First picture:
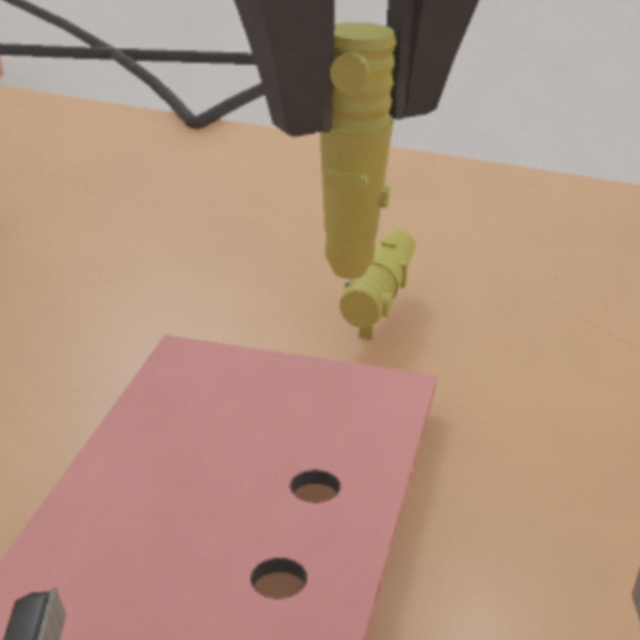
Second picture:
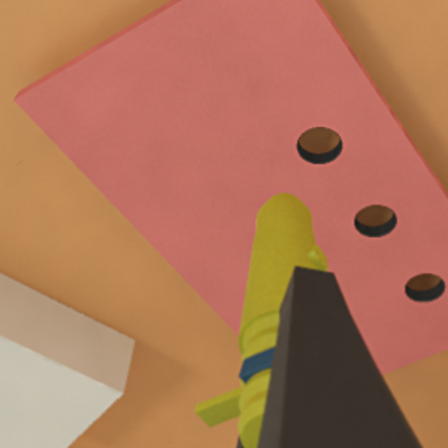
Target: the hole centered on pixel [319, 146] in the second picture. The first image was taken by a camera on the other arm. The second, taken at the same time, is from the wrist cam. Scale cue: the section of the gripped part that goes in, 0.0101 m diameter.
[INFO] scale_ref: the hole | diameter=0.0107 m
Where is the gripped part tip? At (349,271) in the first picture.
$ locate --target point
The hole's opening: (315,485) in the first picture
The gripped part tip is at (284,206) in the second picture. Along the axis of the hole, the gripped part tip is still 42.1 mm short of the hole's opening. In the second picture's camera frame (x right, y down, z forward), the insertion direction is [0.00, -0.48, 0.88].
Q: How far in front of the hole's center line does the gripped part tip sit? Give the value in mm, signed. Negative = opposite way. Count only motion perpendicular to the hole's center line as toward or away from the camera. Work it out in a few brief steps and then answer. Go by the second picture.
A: The second picture: tip at (284,206), hole at (319,146)
The first picture: tip at (349,271), hole at (315,485)
Let g be the gap along the axis, d the offset away from the second picture's camera, and s the offset to the right in the second picture
s ≈ -7.8 mm
In the second picture it looks 10.7 mm out along the axis: 0.6 g + 0.8 d + 0.03 s = 10.7
In the first picture it looks 43.7 mm out along the axis: 0.76 g - 0.47 d - 0.45 s = 43.7
Solving: g = 41.9 mm, d = -17.8 mm
Final answer: 17.8

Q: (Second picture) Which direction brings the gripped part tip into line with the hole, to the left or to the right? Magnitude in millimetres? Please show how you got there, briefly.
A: Tip at (284,206), hole at (319,146)
Gap along the axis ≈ 42.1 mm
Pushed straight in, it lands at (284,86)
Its miss has a component of 32.6 px to the left
Scale that way ≈ 4.16 px/mm
Offset = 32.6 / 4.16 = 7.8 mm
Final answer: 7.8 mm right

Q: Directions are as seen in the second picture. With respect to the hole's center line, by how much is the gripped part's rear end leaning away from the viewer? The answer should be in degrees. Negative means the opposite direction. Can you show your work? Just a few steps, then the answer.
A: If it were straight, the gripped part would be seen about 41° from end-on
It's seen about 40° from end-on
Its rear end leans 41 - 40 = 1° toward the viewer, so its tip points away from the viewer
Final answer: -1
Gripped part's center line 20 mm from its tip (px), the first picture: (353,174)
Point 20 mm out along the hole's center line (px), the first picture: (315,411)
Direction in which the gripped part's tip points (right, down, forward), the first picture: [-0.03, 0.75, 0.66]
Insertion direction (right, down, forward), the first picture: [-0.02, 0.74, 0.67]
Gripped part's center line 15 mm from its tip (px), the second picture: (284,267)
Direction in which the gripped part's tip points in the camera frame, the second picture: [0.00, -0.46, 0.89]
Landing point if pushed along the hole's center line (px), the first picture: (343,435)
